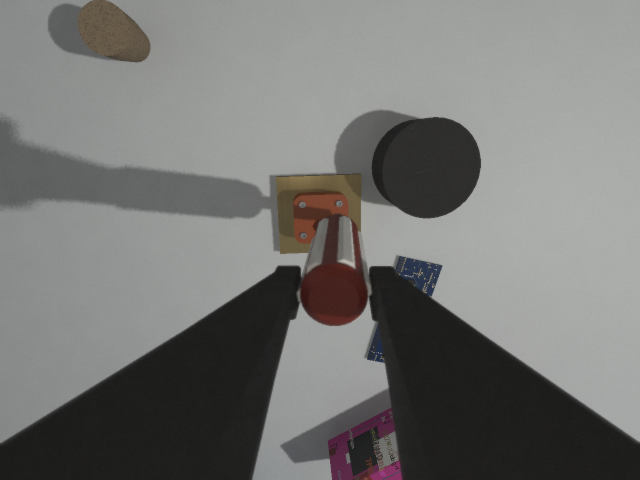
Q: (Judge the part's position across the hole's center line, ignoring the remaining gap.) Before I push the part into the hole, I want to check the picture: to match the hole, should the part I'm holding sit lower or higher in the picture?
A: lower

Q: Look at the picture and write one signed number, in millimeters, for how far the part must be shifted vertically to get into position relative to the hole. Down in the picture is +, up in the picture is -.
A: +6.0 mm

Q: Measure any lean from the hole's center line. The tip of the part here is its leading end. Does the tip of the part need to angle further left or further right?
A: Further left

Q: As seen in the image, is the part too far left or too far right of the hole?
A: Too far right

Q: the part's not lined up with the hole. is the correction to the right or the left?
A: to the left
